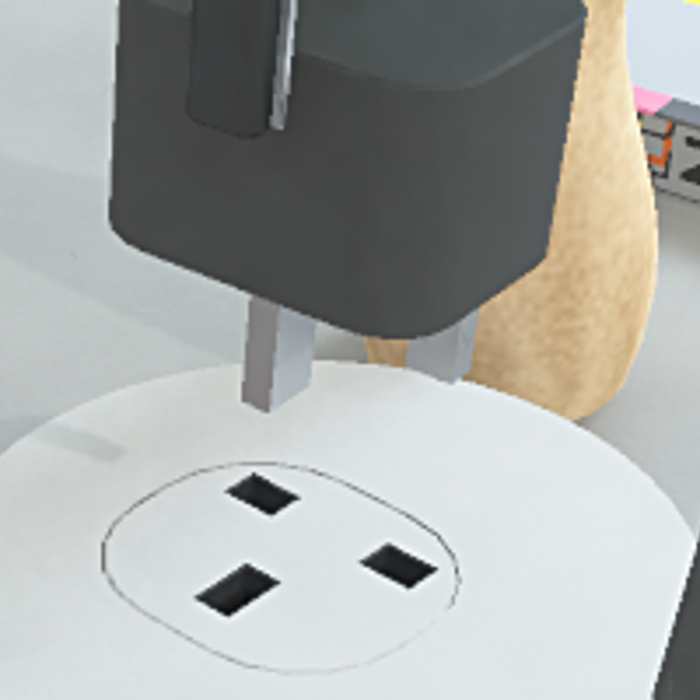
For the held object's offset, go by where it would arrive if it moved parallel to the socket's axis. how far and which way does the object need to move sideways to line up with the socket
2.7 mm left

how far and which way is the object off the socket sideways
2.7 mm right

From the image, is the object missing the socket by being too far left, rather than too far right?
No

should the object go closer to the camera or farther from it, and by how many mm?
closer to the camera, 2.1 mm

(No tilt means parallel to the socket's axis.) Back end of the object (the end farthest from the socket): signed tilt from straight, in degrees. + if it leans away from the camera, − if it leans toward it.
2.8°

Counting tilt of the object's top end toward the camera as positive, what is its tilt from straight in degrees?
-2.8°

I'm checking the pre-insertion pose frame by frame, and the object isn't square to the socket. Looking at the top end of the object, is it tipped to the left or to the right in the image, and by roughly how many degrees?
To the right, about 2.4°

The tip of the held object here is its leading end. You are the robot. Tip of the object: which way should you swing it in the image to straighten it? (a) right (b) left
a

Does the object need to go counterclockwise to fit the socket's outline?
No

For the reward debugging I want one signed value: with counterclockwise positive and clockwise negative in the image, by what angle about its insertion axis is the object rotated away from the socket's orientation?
6.2°
